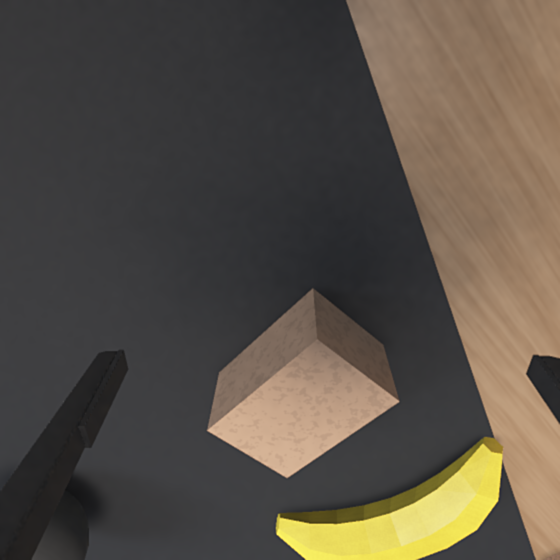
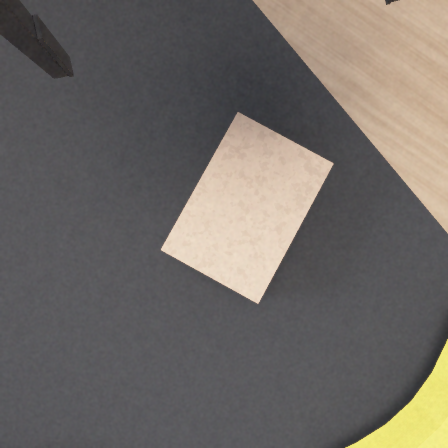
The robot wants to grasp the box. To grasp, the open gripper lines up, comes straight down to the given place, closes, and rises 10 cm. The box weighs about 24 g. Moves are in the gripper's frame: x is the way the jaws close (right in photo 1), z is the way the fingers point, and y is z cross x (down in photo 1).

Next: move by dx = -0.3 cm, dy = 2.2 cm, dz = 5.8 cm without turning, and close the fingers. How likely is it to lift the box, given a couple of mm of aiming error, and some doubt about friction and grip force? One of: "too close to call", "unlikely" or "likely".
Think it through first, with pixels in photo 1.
Open fingertips: [176, 305] and [439, 308]
Their height above the table: 0.8 cm
Way in: clear.
The fingers overlap it by 2.7 cm from their tips.
They meet a corner or a slope.
That's too steep for friction to hold.
Answer: unlikely
